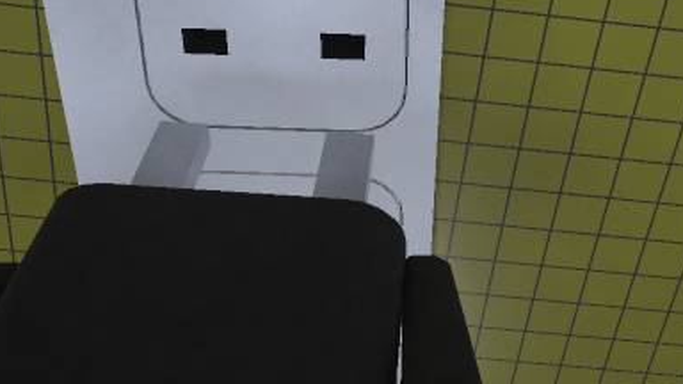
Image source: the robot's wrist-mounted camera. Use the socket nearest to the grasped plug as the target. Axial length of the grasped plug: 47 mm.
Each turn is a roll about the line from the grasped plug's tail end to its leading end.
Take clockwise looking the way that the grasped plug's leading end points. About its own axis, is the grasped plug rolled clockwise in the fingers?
Yes
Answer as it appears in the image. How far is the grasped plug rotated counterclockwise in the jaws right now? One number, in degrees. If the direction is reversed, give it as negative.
-2
